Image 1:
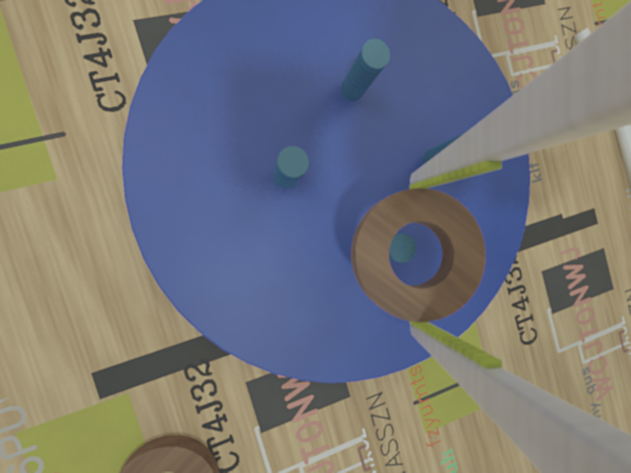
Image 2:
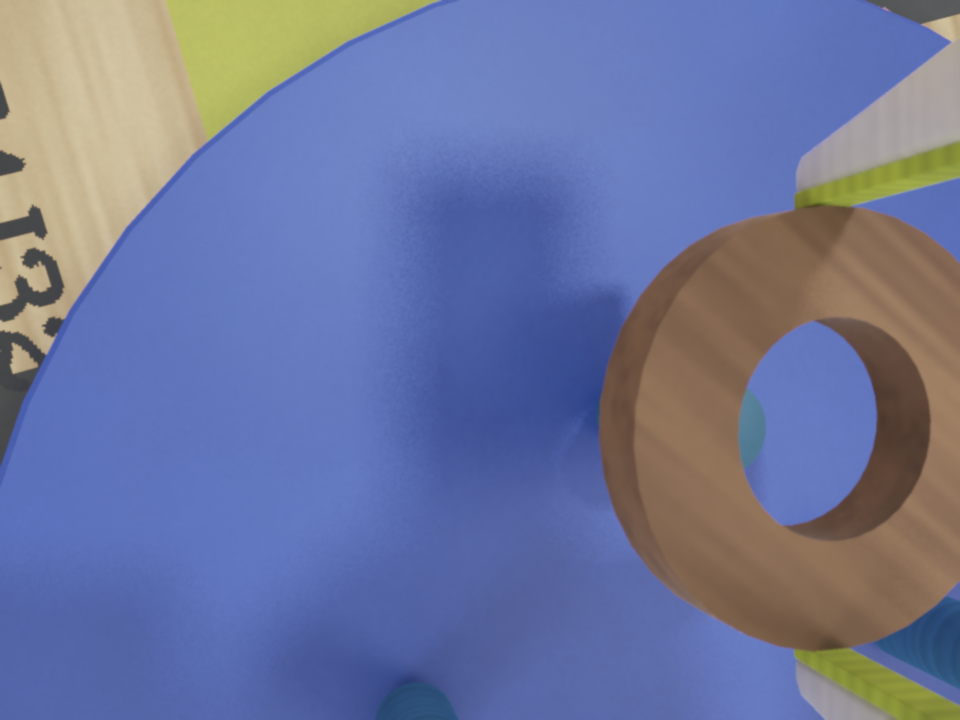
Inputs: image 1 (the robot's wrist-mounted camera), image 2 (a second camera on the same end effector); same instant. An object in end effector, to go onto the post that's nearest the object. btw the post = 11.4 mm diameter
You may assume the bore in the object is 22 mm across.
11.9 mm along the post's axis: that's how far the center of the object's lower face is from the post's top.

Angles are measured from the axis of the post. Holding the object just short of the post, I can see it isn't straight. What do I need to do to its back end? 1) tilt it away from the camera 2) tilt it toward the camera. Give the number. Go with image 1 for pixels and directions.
1
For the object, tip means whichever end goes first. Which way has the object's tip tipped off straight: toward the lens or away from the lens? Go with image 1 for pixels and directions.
Away from the lens, by 7°.
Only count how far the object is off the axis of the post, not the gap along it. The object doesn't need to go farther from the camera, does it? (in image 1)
Yes, it does.
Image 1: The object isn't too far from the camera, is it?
No, it isn't.
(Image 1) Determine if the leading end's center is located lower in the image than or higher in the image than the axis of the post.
Lower
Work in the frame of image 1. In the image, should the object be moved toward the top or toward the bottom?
Top
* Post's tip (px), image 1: (402, 248)
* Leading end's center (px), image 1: (411, 253)
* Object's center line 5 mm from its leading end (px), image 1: (417, 254)
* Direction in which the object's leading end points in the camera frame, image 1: [-0.08, 0.03, 1.00]
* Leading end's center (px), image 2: (788, 421)
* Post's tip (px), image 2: (720, 427)
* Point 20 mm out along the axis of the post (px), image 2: (805, 441)
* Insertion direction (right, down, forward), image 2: [-0.19, 0.00, 0.98]
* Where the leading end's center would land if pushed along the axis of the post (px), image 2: (740, 415)
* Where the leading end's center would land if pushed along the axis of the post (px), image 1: (397, 251)
